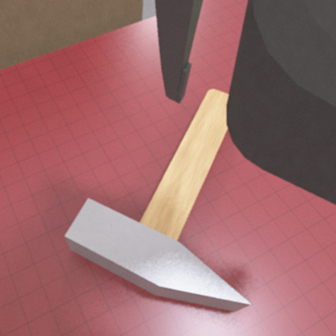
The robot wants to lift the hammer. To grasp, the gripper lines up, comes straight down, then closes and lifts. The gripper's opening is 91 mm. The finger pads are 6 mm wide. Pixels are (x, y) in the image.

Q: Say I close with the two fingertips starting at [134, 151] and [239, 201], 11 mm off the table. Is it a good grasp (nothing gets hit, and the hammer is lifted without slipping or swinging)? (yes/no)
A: no
